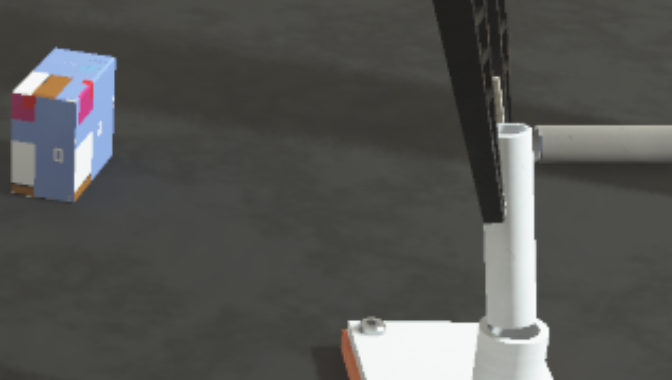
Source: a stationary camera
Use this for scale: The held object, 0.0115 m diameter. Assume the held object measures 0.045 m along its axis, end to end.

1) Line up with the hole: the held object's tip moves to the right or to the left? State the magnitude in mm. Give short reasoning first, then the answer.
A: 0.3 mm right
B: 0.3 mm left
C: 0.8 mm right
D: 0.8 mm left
Tip at (511, 320), hole at (514, 327)
Gap along the axis ≈ 2.3 mm
Pushed straight in, it lands at (510, 328)
Its miss has a component of 3.3 px to the left
Scale that way ≈ 4.32 px/mm
Offset = 3.3 / 4.32 = 0.8 mm
Answer: C

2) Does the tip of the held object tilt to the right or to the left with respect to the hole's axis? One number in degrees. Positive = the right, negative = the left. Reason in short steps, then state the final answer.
Tip at (511, 320)
30 mm back along its center line: (508, 194)
If it were straight, that would be at (528, 200)
The difference has a component of 20.6 px to the left
At about 4.45 px/mm, that's 20.6 / 4.45 = 4.6 mm
Its top leans asin(4.6 / 30) = 9° that way, so its tip points to the right
Answer: 9

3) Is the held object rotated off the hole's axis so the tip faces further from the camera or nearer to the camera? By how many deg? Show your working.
If it were straight, the held object would be seen about 64° from end-on
It's seen about 70° from end-on
Its top leans 70 - 64 = 6° further from the camera, so its tip points nearer to the camera
Answer: Nearer, 6°

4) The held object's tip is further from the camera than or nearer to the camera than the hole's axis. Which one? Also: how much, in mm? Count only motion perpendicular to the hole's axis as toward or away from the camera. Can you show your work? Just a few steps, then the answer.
Tip at (511, 320), hole at (514, 327)
Gap along the axis ≈ 2.3 mm
Pushed straight in, it lands at (510, 328)
Its miss has a component of 1.5 px nearer to the camera
Scale that way ≈ 1.91 px/mm
Offset = 1.5 / 1.91 = 0.8 mm
Answer: Nearer, 0.8 mm
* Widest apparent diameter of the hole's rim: 52 px
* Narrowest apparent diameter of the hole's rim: 23 px
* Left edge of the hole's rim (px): (487, 324)
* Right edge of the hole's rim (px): (540, 331)
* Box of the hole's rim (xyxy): [487, 316, 540, 340]
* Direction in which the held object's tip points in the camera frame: [0.06, 0.91, 0.41]
